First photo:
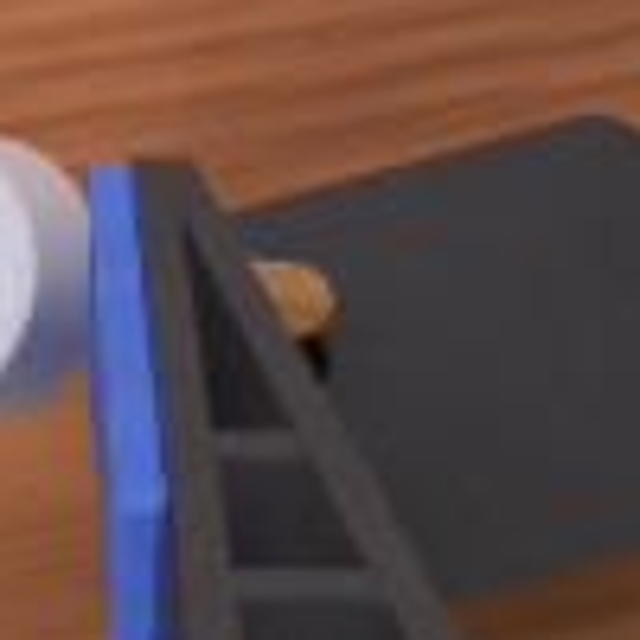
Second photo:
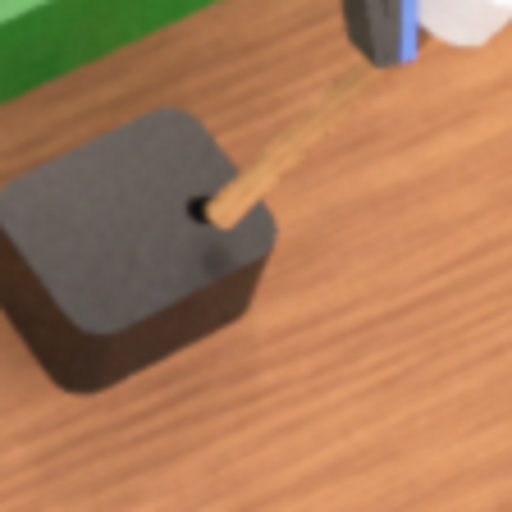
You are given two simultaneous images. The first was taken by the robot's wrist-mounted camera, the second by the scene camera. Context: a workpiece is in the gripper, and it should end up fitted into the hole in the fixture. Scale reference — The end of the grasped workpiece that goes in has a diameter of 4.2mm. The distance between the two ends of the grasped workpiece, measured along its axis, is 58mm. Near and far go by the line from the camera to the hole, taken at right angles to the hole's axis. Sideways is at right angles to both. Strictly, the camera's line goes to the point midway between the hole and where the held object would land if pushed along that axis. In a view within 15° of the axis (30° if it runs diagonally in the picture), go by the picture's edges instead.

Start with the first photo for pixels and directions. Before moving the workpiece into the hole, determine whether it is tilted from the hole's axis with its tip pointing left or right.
Right
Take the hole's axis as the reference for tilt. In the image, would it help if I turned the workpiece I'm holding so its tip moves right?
No
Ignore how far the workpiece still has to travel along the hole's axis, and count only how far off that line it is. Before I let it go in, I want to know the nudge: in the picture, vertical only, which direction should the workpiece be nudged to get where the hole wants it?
Down
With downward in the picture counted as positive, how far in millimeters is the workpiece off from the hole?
-3.8 mm
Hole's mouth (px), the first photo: (291, 362)
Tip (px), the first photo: (298, 299)
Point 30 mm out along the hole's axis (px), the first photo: (350, 372)
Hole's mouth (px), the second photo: (203, 208)
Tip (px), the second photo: (220, 214)
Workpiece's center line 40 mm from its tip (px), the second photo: (399, 44)
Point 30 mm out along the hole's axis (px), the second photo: (244, 89)
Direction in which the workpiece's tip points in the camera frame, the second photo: [-0.40, 0.56, 0.72]
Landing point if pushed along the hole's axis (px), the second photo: (214, 232)
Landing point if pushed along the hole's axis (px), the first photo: (290, 299)
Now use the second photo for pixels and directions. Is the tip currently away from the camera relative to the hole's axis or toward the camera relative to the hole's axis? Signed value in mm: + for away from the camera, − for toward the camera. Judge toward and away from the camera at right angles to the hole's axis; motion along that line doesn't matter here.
-3.0
